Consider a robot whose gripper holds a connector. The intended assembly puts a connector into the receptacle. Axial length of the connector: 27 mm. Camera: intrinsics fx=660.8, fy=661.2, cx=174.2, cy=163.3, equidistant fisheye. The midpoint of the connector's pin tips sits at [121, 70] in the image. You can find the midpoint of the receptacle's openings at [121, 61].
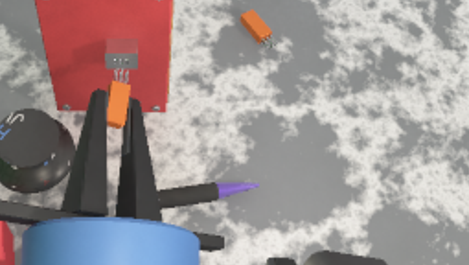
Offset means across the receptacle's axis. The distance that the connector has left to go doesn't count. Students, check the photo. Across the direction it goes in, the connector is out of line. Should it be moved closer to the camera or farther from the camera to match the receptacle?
Closer
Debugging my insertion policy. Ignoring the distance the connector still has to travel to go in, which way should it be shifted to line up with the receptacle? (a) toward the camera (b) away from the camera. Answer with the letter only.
a
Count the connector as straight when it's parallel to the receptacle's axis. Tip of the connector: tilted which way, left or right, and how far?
6° to the right
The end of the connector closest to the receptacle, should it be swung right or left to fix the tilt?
It should be swung left.
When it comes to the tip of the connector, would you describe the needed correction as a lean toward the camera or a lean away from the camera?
Away
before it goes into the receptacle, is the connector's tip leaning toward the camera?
yes
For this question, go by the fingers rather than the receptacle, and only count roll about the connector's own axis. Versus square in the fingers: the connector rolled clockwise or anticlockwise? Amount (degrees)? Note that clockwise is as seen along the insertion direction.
Can't tell exactly from this view: somewhere between 16 deg clockwise and 39 deg anticlockwise. I'd look again from closer, or from another side.
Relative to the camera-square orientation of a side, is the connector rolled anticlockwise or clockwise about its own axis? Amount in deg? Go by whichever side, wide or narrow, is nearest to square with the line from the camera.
Can't tell exactly from this view: somewhere between 49 deg clockwise and 5 deg anticlockwise. I'd look again from closer, or from another side.
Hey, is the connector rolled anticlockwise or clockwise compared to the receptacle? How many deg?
Unclear from this view: probably between 40 deg clockwise and 14 deg anticlockwise. I'd look again from closer, or from another side.
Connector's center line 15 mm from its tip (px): [116, 100]
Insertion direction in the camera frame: [0.00, -0.89, 0.45]
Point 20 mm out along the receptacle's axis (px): [119, 98]
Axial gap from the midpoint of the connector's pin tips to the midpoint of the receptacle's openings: 2.2 mm
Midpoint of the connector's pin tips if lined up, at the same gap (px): [121, 65]
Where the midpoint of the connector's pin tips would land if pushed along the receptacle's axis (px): [122, 66]
